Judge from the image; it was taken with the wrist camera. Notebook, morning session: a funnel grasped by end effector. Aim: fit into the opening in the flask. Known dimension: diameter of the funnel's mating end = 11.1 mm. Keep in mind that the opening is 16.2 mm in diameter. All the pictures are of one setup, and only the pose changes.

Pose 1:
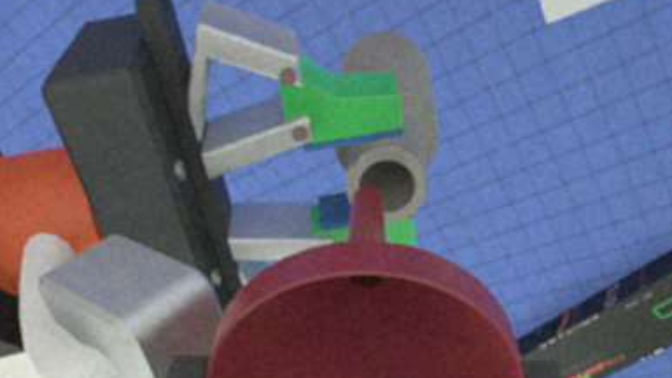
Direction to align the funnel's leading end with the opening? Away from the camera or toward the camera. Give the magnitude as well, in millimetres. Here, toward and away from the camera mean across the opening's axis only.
toward, 4.0 mm
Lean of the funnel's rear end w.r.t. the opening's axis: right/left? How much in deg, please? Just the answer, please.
0°
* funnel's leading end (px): (367, 200)
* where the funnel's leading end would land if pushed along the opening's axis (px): (367, 200)
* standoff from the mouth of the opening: 0.2 mm

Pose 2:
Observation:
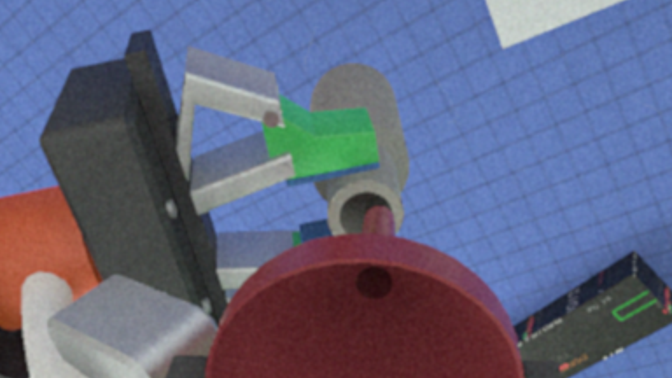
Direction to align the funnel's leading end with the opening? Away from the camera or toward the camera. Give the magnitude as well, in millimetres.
away, 2.4 mm
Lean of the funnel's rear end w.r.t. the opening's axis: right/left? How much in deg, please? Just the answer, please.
left, 6°
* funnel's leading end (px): (379, 220)
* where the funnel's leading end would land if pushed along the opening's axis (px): (377, 207)
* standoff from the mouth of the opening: 7.6 mm

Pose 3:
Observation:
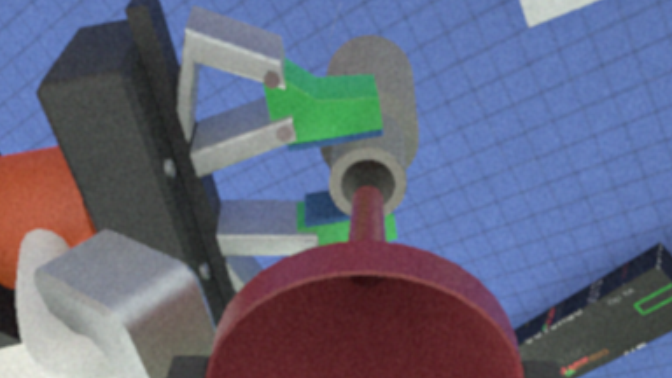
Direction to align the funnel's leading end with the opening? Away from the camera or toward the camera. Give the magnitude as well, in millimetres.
0.0 mm
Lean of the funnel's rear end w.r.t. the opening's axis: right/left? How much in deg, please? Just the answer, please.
0°
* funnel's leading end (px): (367, 200)
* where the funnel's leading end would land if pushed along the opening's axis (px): (367, 185)
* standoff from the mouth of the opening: 9.3 mm

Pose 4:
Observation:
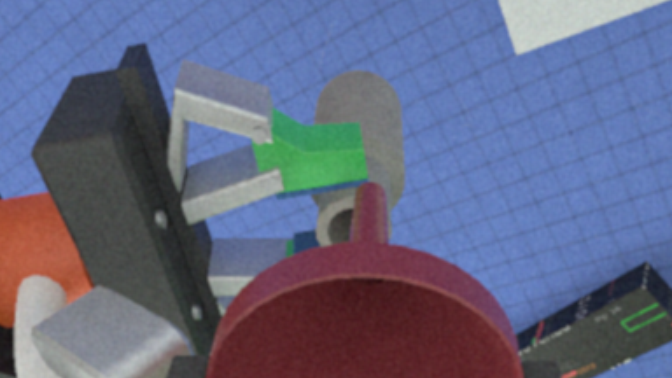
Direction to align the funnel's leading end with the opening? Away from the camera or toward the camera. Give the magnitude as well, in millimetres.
away, 15.2 mm
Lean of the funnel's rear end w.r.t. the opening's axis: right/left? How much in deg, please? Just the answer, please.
left, 1°
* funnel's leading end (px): (370, 196)
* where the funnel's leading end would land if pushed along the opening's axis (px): (370, 186)
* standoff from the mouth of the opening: 5.5 mm

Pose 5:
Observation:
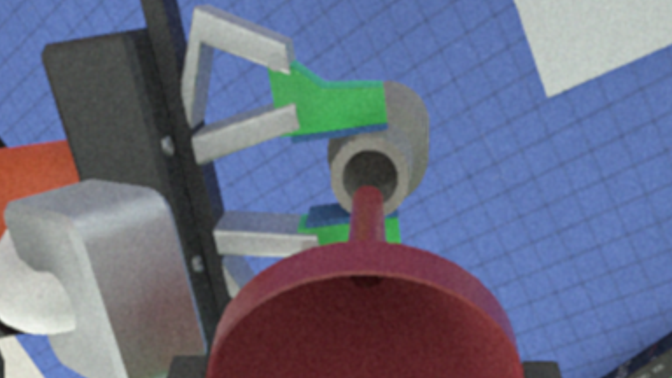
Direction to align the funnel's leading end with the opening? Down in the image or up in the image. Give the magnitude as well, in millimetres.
up, 5.4 mm
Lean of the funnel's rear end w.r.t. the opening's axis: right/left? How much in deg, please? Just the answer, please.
right, 4°
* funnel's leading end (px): (367, 200)
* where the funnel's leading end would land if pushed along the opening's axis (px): (368, 197)
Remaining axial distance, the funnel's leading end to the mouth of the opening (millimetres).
Unclear from nearly end-on: roughly 0 to 10 mm. A look from the side would settle it.

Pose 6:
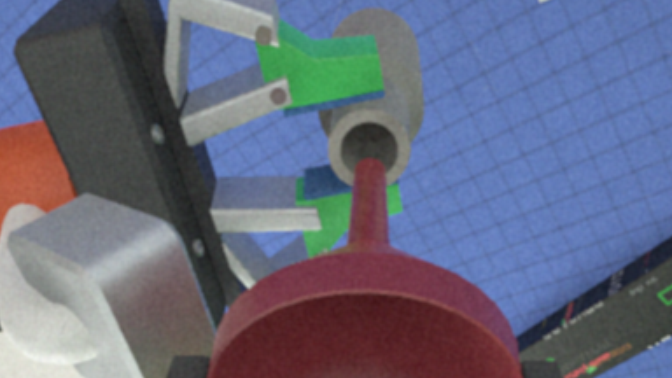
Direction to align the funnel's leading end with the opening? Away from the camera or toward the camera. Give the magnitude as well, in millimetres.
toward, 4.7 mm
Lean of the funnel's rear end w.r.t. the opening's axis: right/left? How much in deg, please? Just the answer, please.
right, 1°
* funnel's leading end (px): (370, 172)
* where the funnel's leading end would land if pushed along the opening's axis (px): (370, 167)
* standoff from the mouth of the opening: 3.5 mm

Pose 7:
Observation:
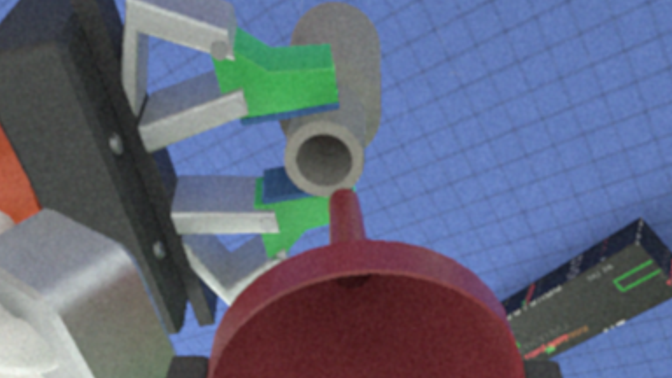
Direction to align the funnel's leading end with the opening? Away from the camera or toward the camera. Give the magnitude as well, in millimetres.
toward, 8.0 mm
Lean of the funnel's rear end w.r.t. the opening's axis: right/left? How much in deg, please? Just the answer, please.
right, 5°
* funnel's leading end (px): (343, 202)
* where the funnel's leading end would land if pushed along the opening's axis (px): (344, 188)
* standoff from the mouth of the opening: 7.8 mm

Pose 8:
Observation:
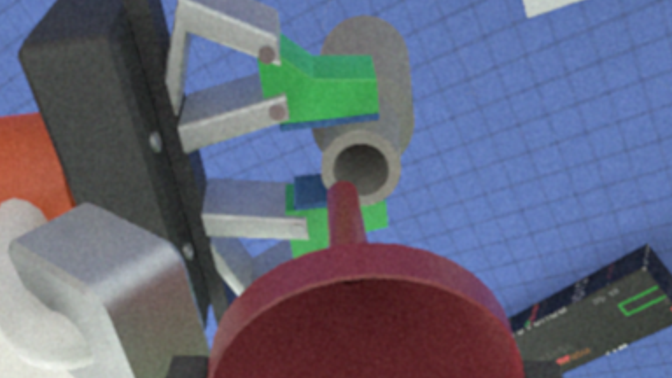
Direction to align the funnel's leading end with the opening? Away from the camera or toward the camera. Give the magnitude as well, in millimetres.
toward, 4.5 mm
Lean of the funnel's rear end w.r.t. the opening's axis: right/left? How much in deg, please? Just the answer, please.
right, 5°
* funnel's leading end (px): (342, 195)
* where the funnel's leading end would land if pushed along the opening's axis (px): (343, 183)
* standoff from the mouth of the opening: 6.6 mm
